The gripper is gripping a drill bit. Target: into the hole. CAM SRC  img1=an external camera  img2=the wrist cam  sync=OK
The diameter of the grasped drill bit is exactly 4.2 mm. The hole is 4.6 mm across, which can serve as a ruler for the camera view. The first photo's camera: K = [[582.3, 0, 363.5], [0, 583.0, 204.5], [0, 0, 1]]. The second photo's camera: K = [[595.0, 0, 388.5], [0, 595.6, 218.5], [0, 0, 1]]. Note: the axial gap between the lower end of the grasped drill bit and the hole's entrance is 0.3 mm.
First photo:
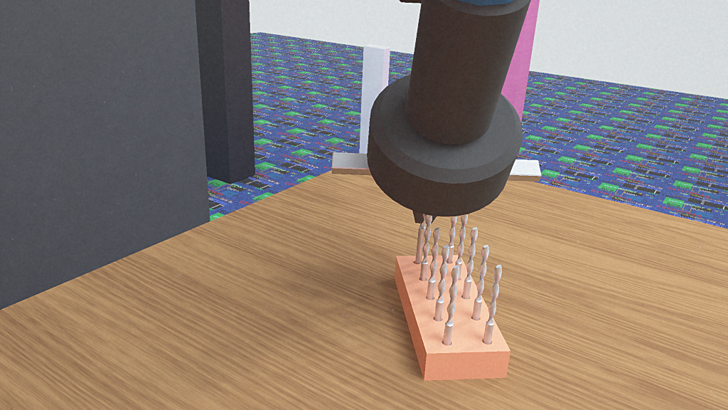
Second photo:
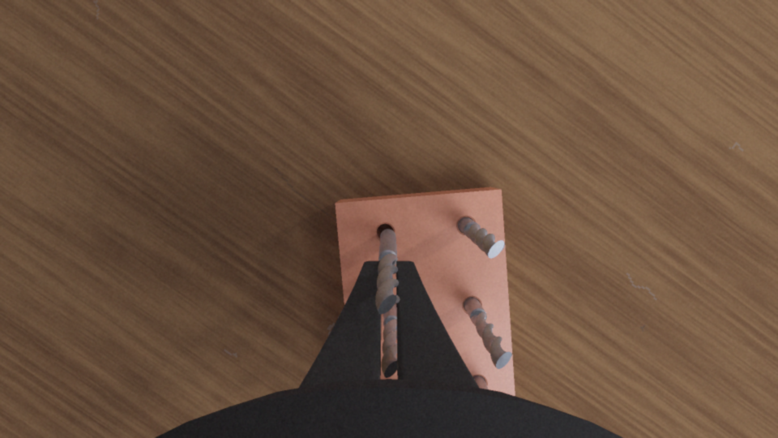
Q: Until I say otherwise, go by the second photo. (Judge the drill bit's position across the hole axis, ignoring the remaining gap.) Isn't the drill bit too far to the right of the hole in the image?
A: Yes
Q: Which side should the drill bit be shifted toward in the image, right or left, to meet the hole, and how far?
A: Left, 0.8 mm
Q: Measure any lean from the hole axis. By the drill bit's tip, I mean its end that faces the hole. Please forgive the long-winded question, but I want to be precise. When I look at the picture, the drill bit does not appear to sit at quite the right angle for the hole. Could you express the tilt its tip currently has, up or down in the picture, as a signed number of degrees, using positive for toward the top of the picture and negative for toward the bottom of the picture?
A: +4°
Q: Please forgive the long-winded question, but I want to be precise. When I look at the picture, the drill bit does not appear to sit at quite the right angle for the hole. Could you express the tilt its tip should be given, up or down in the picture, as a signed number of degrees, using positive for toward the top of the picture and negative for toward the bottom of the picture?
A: -4°
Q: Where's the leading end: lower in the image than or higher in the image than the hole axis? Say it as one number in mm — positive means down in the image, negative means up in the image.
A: 1.1
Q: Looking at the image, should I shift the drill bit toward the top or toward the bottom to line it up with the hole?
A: Shift it toward the top of the image.
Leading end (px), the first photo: x=418, y=262
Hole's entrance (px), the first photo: x=416, y=262
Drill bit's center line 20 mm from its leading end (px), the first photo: x=421, y=236
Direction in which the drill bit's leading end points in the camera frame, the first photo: [-0.05, 0.89, 0.46]
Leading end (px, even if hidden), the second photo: x=388, y=236
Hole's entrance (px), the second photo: x=385, y=232
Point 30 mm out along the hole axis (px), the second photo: x=383, y=247
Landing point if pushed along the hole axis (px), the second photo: x=388, y=236
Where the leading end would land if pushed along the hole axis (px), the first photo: x=418, y=262
